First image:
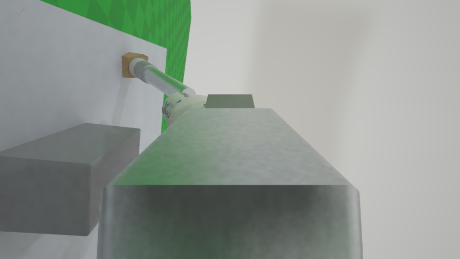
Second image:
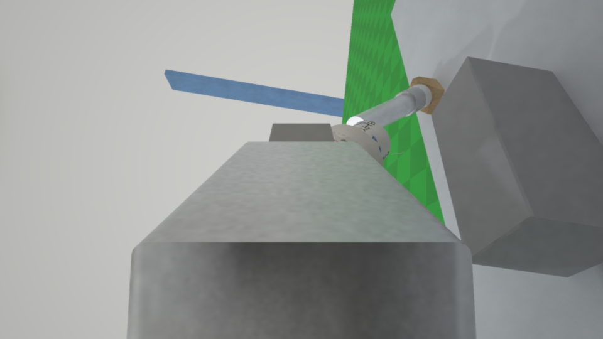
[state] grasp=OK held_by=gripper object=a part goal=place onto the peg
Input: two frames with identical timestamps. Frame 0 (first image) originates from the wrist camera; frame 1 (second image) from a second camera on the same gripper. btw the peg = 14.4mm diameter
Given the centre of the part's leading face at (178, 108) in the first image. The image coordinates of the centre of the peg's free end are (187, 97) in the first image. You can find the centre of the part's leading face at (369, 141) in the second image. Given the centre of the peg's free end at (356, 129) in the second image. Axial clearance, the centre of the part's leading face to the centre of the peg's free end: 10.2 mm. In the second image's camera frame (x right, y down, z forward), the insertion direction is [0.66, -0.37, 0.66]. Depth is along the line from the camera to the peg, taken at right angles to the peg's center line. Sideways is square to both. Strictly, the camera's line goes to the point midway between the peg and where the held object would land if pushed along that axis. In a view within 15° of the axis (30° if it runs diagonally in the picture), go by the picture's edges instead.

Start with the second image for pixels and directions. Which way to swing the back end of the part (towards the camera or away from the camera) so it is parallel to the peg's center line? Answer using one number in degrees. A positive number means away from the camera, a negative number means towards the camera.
3

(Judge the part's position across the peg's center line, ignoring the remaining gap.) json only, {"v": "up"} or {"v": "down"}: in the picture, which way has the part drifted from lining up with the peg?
{"v": "down"}

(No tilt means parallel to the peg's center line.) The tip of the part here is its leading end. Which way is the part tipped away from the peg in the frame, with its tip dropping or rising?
rising

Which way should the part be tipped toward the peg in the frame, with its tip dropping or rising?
dropping

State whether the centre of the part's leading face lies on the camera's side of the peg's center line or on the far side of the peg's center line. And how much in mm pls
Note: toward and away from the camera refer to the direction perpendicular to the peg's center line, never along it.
camera's side, 10.6 mm

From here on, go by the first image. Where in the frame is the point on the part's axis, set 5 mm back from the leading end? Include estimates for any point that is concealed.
(181, 111)

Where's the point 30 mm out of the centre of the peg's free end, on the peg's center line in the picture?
(212, 112)

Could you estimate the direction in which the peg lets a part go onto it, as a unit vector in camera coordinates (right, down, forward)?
[-0.66, -0.42, 0.62]

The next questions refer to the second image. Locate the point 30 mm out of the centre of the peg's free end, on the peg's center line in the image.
(323, 145)

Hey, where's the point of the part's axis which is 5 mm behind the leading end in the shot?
(364, 145)

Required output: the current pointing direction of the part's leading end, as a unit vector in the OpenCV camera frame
[0.58, -0.43, 0.69]

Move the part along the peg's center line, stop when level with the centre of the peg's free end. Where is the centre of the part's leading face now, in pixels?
(379, 135)

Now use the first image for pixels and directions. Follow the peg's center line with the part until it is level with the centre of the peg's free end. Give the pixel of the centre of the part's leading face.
(170, 103)
